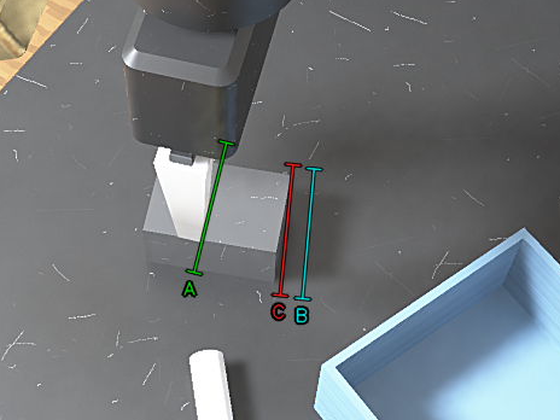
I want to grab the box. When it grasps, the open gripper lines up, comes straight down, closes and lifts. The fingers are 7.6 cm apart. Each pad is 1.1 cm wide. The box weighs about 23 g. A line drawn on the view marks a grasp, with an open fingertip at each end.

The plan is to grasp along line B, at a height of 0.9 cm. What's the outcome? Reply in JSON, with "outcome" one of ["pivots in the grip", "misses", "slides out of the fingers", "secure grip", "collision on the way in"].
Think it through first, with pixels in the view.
Open fingertips: [302, 298] and [314, 169]
Way in: clear.
Between the pads: nothing. They close 0.6 cm to the side of it.
Answer: {"outcome": "misses"}
